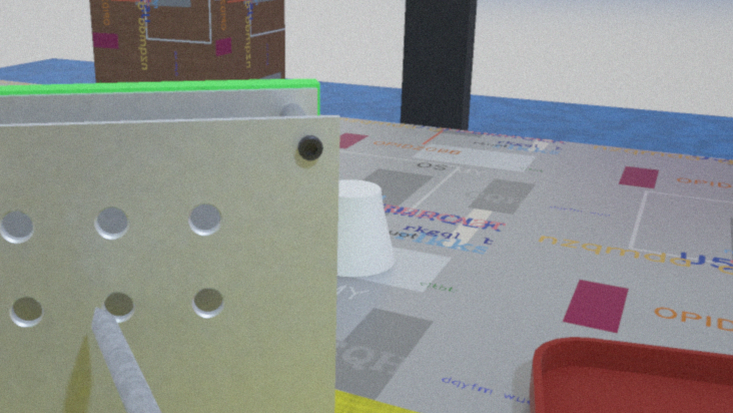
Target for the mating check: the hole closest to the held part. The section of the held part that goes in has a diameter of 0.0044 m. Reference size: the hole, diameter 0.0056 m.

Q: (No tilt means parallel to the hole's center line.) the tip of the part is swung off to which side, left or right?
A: left
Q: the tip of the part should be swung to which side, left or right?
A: right
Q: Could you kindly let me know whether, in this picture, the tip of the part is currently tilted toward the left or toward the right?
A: The tip is tilted toward the left.
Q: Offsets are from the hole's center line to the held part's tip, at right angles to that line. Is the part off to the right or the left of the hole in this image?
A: The left
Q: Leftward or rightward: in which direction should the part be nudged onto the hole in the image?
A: Rightward
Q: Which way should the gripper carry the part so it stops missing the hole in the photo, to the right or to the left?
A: It should carry it to the right.
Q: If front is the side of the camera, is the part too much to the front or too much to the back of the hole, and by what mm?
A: Too much to the front, 1.5 mm.
